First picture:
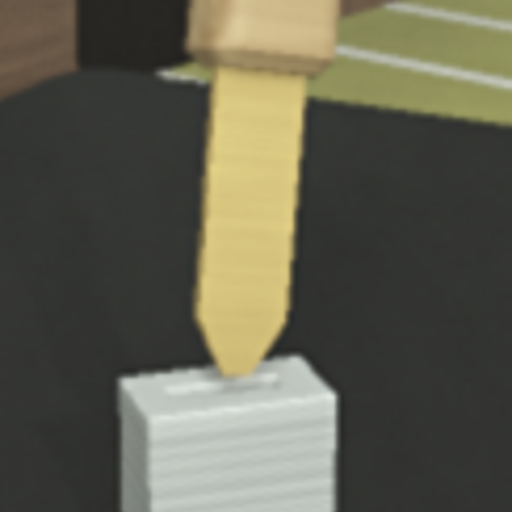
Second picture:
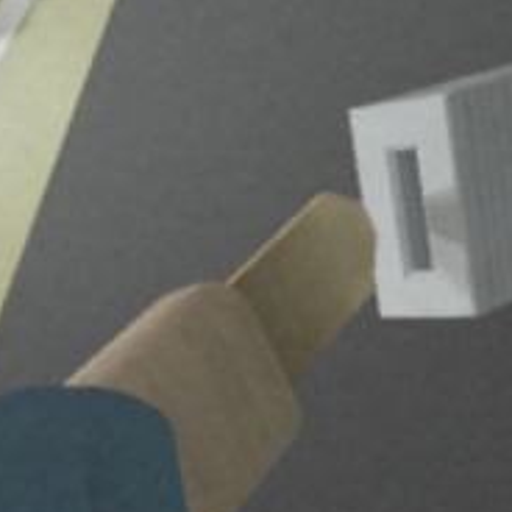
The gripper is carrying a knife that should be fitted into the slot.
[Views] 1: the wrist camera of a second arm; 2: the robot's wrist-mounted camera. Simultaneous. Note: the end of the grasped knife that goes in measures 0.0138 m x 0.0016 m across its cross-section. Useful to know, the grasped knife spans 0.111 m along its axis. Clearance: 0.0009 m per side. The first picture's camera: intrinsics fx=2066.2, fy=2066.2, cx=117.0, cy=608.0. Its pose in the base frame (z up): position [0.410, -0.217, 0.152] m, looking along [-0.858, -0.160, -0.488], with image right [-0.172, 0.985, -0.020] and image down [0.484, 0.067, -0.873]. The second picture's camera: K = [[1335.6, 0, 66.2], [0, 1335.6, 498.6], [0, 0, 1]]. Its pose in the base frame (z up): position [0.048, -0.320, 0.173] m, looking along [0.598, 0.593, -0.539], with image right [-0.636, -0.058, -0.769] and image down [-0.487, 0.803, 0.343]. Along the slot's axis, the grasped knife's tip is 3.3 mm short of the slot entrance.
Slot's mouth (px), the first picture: [226, 386]
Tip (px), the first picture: [235, 375]
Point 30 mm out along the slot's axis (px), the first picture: [228, 181]
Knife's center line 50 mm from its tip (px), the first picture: [264, 7]
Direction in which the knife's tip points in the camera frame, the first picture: [-0.07, 0.98, 0.17]
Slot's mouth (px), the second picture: [410, 212]
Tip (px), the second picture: [368, 219]
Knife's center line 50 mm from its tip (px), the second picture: [197, 399]
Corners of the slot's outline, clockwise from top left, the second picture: [390, 152], [412, 149], [430, 272], [408, 273]
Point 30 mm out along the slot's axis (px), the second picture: [246, 271]
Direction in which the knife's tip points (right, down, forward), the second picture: [0.51, -0.51, 0.69]
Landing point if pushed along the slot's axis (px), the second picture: [384, 214]
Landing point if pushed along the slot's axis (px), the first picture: [235, 397]
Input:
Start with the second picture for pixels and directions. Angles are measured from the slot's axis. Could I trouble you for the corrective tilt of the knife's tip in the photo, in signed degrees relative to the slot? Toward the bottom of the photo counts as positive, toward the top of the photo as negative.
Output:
+13.3°
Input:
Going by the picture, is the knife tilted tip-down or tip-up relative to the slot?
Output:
tip-up
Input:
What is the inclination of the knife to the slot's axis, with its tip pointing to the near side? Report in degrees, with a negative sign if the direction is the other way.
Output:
-15.3
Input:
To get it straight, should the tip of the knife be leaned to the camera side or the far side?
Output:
Lean it 15.3° to the camera side.
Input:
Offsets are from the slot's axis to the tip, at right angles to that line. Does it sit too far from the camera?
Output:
Yes.
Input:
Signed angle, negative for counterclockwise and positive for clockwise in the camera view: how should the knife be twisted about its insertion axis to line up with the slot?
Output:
10.2°
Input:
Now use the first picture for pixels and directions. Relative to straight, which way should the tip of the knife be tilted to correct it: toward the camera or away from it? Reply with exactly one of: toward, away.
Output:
away
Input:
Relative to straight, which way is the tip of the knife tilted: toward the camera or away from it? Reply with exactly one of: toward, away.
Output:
toward
